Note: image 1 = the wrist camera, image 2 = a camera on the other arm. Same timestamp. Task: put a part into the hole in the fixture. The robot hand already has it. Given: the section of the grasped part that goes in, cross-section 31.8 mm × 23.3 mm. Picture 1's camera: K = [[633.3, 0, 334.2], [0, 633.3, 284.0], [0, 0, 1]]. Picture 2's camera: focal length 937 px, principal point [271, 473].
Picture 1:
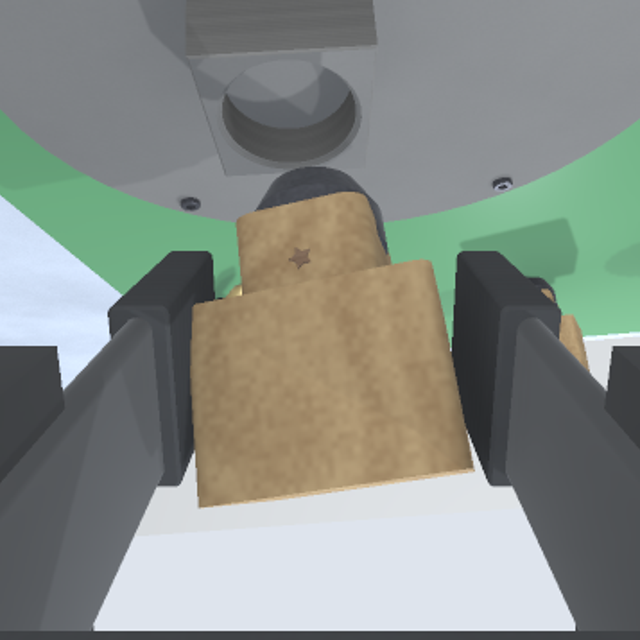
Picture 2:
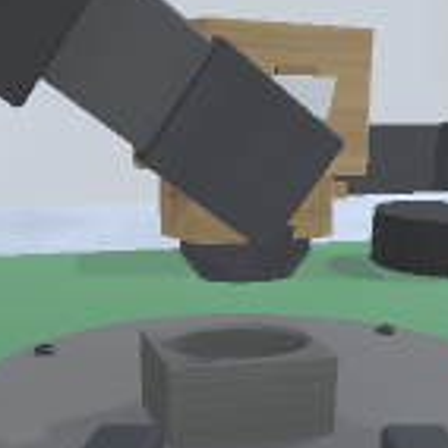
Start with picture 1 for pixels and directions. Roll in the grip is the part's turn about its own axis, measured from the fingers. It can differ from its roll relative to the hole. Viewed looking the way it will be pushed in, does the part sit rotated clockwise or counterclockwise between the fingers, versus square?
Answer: counterclockwise

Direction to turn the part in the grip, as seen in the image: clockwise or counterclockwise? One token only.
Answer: clockwise

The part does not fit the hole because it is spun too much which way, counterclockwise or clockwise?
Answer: counterclockwise

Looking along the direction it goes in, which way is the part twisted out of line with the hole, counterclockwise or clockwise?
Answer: It's twisted 13° counterclockwise out of line.

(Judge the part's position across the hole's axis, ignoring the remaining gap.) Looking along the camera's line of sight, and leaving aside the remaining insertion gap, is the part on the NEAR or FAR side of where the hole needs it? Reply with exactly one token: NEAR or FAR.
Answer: FAR

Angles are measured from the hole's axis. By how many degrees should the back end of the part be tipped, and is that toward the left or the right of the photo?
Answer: 4°, toward the left.

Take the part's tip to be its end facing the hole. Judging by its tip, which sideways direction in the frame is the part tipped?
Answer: Left

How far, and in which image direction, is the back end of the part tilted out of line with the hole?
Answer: 4° to the right

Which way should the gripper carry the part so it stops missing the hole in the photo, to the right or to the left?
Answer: It should carry it to the left.

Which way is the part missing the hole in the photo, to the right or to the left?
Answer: It's missing it to the right.
